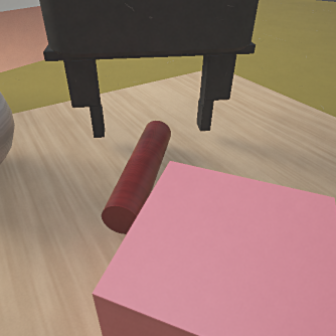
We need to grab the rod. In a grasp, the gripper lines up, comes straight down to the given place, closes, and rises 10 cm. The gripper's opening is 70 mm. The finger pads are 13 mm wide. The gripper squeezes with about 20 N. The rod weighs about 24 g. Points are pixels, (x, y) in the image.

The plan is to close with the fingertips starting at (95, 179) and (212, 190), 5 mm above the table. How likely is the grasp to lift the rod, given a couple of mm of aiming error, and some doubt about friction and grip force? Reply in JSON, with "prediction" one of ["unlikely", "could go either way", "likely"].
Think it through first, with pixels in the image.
Way in: clear.
The fingers overlap it by 14 mm from their tips.
Width at the pads: 19 mm
Once gripped, the pads press on it head-on.
Weight: about 24 g
Center of mass: (142, 168), 9 mm horizontally from the middle of where it's gripped
The pads can hold that.
Answer: {"prediction": "likely"}
